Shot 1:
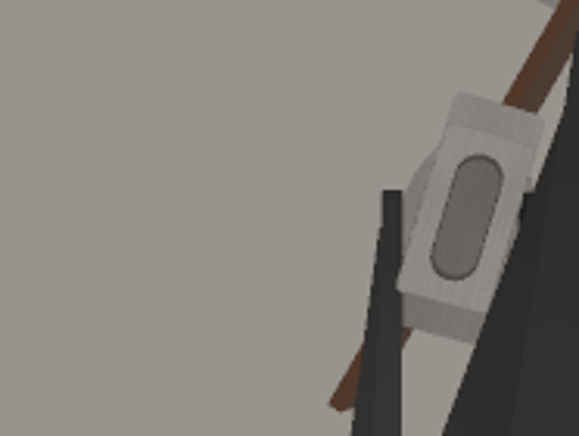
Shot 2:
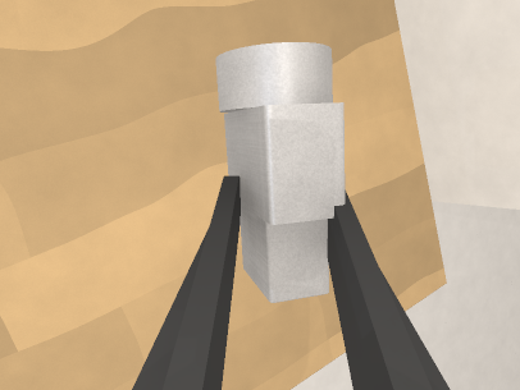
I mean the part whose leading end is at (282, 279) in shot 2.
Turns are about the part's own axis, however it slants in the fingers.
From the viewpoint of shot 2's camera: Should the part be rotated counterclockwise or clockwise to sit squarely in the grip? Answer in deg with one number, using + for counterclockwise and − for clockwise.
-16.3
